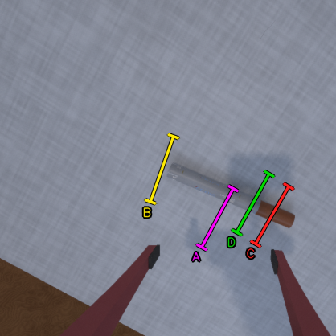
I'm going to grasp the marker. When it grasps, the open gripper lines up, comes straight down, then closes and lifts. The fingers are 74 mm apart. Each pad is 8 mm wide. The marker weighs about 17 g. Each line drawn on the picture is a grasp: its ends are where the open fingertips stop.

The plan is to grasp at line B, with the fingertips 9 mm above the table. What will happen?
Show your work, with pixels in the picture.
Open fingertips: (150, 201) and (173, 136)
Way in: clear.
Between the pads: nothing. They close 4 mm to the side of it.
Answer: The fingers miss it, and close on air.
